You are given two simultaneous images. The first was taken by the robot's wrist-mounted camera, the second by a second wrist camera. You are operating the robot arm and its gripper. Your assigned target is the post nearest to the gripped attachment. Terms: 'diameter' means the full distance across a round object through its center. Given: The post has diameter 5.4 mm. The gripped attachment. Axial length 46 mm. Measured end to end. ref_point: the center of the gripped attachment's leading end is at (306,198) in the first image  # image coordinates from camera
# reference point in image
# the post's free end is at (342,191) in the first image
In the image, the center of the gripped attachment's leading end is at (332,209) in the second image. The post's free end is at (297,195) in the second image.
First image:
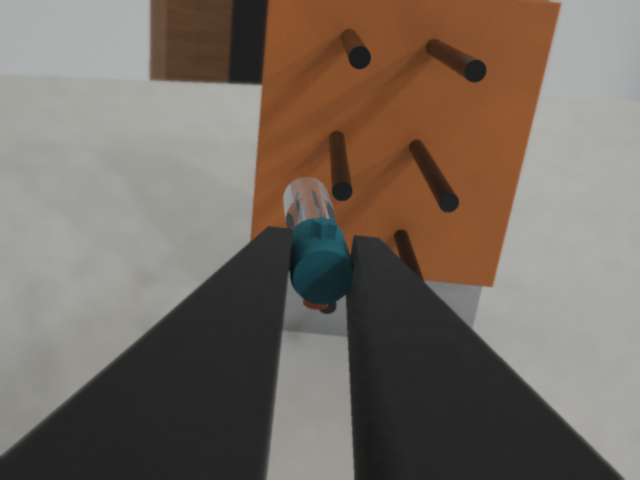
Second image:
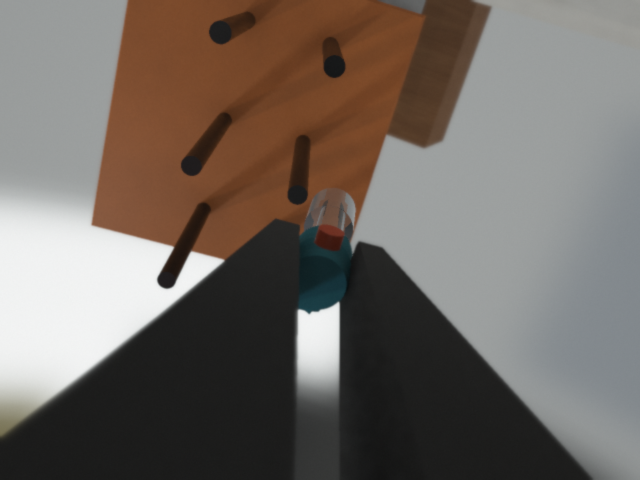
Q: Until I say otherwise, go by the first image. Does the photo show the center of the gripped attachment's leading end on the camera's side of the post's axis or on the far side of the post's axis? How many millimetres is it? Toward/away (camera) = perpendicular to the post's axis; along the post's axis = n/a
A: 0 mm
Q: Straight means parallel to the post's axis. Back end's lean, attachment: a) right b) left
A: a
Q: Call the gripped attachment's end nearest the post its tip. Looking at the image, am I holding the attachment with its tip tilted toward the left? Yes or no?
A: Yes
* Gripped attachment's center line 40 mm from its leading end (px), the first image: (320,265)
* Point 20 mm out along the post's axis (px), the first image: (344,217)
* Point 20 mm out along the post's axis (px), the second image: (294,221)
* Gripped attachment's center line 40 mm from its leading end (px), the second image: (318,271)
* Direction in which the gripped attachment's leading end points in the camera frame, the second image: [0.09, -0.35, 0.93]
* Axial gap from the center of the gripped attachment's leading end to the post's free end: 6 mm
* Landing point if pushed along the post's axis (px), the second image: (332,201)
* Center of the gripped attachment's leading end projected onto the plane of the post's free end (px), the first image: (306,190)
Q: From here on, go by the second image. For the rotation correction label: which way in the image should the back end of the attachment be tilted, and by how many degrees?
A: Right, 5°
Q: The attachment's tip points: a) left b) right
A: b
